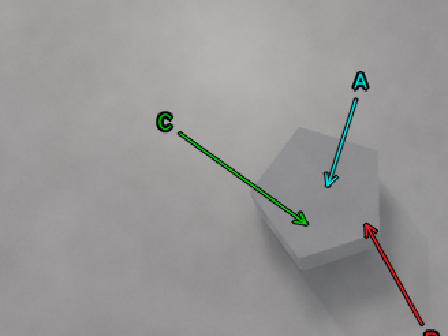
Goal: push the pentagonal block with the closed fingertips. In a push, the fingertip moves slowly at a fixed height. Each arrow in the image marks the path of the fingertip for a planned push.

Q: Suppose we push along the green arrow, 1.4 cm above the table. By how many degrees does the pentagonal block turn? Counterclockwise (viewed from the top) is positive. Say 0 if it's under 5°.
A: 30

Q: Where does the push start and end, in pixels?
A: From [179, 133] to [306, 223]
